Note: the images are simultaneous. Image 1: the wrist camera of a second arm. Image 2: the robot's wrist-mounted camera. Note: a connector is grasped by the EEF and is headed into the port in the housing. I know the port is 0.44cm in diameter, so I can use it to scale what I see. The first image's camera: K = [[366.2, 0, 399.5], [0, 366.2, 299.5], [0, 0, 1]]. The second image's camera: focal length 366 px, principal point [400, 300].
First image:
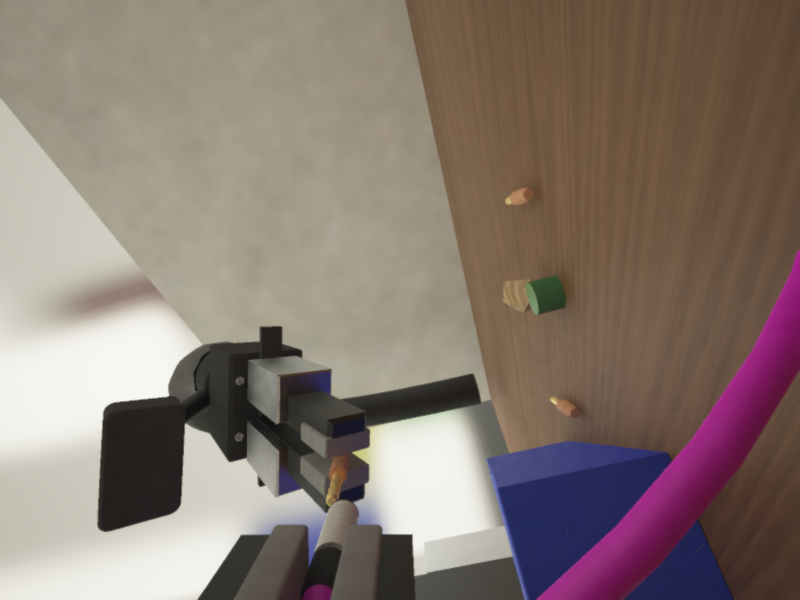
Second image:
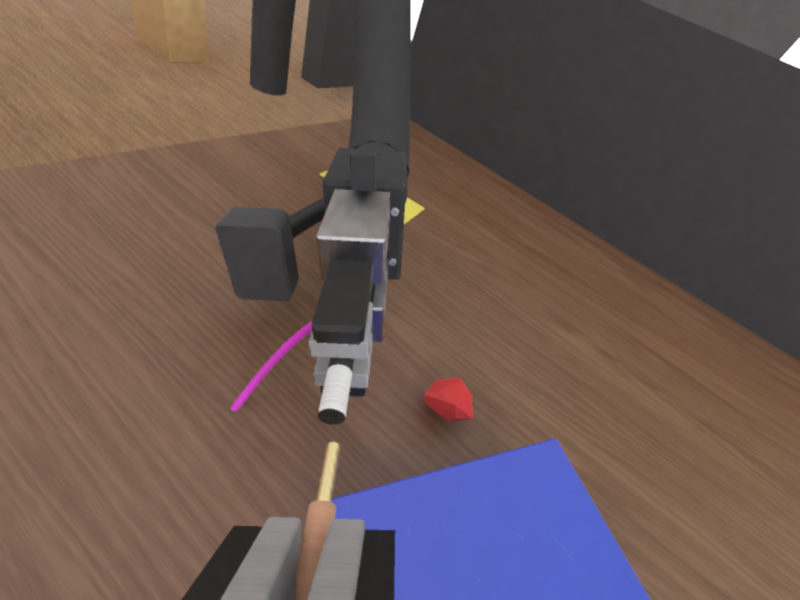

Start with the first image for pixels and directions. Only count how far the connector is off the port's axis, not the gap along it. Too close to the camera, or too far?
Too far.
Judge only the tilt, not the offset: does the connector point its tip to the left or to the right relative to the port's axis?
Right
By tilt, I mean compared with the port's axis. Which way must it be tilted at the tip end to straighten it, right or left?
left
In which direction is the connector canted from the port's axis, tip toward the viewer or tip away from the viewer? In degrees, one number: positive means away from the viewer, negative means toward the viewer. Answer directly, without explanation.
-1
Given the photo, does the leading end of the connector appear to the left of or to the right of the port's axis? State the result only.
Left
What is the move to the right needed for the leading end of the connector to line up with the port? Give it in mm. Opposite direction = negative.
4.8
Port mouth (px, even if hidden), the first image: [343, 514]
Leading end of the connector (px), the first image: [331, 501]
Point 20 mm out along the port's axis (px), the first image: [352, 481]
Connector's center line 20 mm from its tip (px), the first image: [338, 472]
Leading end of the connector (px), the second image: [333, 444]
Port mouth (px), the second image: [331, 416]
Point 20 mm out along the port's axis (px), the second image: [320, 476]
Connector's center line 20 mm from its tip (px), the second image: [321, 515]
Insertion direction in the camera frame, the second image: [0.02, -0.63, 0.78]
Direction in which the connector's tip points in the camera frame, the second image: [0.02, -0.59, 0.81]
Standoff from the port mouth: 13.2 mm
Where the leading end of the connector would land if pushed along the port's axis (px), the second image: [340, 406]
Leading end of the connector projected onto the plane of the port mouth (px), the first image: [323, 525]
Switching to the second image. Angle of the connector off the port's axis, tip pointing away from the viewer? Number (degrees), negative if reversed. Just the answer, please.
3
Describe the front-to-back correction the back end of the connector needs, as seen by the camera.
Leaning away from the camera
